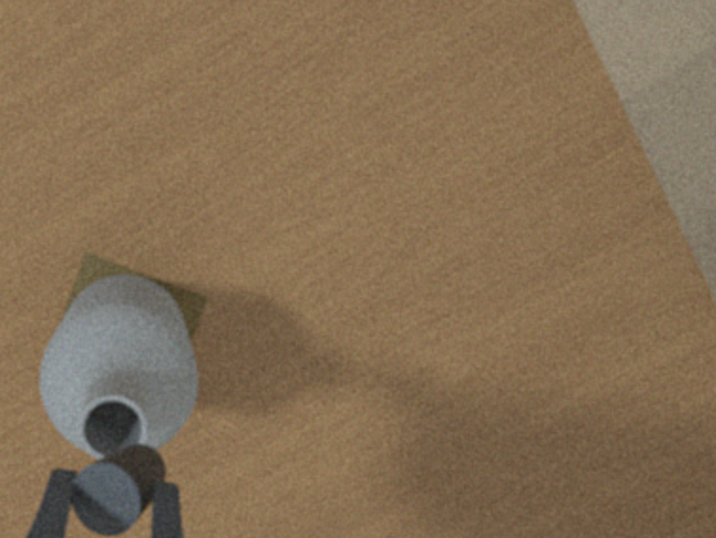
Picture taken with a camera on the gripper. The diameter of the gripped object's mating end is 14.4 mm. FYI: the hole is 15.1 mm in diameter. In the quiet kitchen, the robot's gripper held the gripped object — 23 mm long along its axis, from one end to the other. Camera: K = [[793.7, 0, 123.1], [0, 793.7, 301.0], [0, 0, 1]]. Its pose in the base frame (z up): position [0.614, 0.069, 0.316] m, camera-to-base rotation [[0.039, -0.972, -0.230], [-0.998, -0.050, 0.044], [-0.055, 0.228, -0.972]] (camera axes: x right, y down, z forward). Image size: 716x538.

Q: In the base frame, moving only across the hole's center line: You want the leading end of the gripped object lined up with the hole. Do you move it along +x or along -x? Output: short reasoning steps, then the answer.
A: Move right ≈ -7.5 mm, along [-0.02, -1.00, -0.02]
Move farther from the camera ≈ -2.8 mm, along [-1.00, 0.02, 0.08]
x: -7.5 × -0.02 + -2.8 × -1.0 = 2.9 mm
Answer: +x
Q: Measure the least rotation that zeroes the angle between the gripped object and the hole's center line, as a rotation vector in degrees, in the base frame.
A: [19, -3, -2]
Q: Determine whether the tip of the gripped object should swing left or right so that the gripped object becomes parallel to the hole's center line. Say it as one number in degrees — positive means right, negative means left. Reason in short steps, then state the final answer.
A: Tip at (141, 469)
20 mm back along its center line: (109, 495)
If it were straight, that would be at (140, 504)
The difference has a component of 31.7 px left
At about 4.85 px/mm, that's 31.7 / 4.85 = 6.5 mm
Its tail end leans asin(6.5 / 20) = 19° that way, so its tip points right
Answer: -19
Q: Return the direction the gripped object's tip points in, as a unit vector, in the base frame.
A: [-0.13, -0.30, -0.95]
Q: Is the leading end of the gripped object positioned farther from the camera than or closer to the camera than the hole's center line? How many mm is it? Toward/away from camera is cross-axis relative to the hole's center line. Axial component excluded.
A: farther, 2.8 mm
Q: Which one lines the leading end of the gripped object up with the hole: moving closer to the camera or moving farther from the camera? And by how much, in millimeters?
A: closer, 2.8 mm
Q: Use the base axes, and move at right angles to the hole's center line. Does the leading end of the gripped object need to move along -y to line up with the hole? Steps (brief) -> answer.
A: Move right ≈ -7.5 mm, along [-0.02, -1.00, -0.02]
Move farther from the camera ≈ -2.8 mm, along [-1.00, 0.02, 0.08]
y: -7.5 × -1.0 + -2.8 × 0.02 = 7.4 mm
Answer: no
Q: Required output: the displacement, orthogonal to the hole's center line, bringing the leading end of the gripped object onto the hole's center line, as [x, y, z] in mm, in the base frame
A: [2.9, 7.4, 0.0]
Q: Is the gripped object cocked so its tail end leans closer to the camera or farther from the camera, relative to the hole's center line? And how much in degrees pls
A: closer, 3°
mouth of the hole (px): (112, 429)
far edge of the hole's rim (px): (110, 457)
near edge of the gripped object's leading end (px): (143, 443)
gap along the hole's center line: 19.9 mm
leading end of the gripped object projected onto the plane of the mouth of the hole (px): (141, 441)
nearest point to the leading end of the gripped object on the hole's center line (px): (109, 455)
